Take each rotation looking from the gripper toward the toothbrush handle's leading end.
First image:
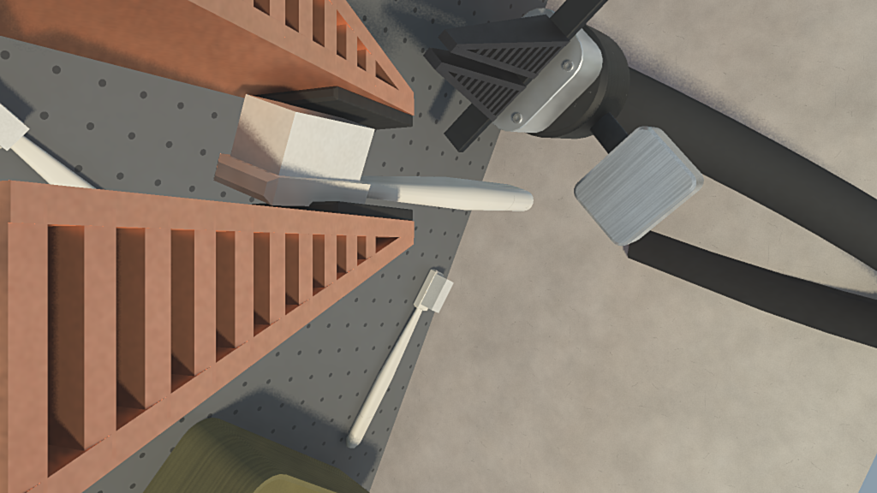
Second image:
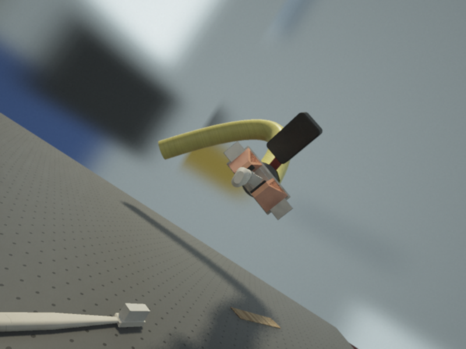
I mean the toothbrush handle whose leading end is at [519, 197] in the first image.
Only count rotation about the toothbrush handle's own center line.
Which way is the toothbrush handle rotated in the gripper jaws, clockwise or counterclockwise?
clockwise

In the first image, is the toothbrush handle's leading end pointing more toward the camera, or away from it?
away

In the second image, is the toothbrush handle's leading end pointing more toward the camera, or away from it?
toward
